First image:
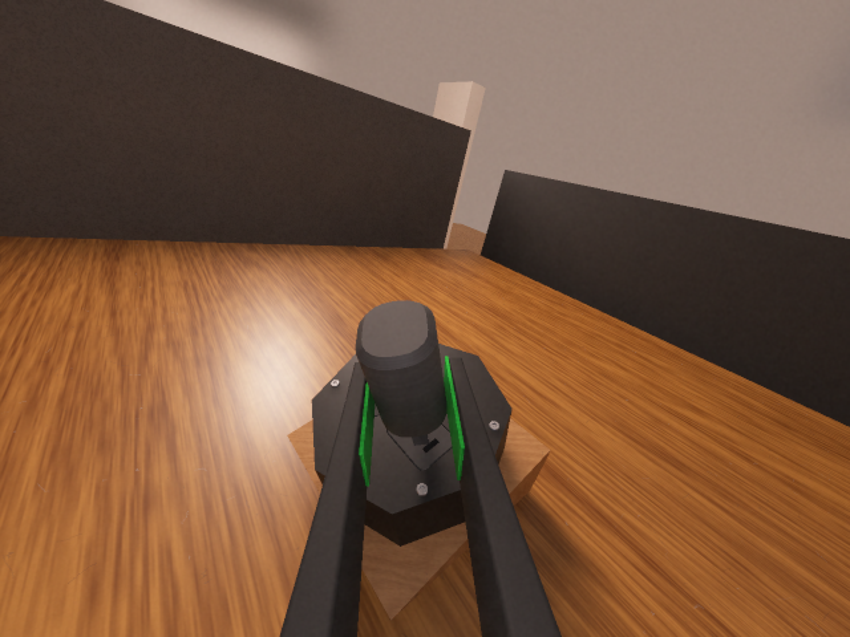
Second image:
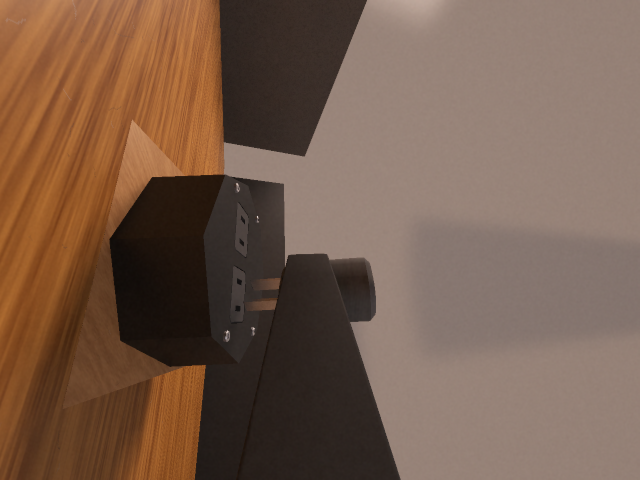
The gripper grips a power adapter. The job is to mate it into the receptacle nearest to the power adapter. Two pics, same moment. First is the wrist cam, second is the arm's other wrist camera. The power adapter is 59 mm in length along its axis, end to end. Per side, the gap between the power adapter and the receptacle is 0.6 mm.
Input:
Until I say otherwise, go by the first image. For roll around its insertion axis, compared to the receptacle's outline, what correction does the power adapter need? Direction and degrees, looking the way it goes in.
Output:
Counterclockwise 36°
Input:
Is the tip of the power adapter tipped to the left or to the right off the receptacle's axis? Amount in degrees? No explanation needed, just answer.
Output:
5 degrees right
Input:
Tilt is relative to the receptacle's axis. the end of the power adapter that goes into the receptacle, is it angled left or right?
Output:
right
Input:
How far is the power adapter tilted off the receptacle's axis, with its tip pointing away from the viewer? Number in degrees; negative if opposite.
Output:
3
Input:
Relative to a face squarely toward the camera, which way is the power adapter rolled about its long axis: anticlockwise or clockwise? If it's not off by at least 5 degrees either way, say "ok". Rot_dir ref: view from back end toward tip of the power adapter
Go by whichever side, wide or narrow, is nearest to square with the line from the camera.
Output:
Clockwise
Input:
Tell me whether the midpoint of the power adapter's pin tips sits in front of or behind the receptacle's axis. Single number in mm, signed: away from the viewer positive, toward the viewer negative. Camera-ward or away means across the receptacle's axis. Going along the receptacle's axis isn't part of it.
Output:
-0.2
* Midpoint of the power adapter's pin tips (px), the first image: [420, 429]
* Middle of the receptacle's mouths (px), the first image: [421, 435]
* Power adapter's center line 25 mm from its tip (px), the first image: [411, 394]
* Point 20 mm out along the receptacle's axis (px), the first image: [418, 406]
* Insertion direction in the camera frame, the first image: [0.04, 0.79, 0.61]
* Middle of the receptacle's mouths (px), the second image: [238, 294]
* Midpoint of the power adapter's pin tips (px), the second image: [248, 294]
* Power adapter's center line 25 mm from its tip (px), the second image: [299, 291]
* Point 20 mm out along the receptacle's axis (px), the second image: [279, 293]
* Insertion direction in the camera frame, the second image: [-1.00, 0.04, -0.01]
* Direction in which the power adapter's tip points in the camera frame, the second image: [-0.99, 0.08, 0.08]
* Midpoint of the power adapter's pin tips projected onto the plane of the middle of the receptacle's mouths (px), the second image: [238, 295]
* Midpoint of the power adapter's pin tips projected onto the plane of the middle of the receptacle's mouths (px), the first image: [421, 435]
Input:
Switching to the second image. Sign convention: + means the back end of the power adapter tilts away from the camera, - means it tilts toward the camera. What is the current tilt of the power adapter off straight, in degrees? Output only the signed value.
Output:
-6
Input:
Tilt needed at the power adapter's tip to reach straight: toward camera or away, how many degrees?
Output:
Toward, 6°
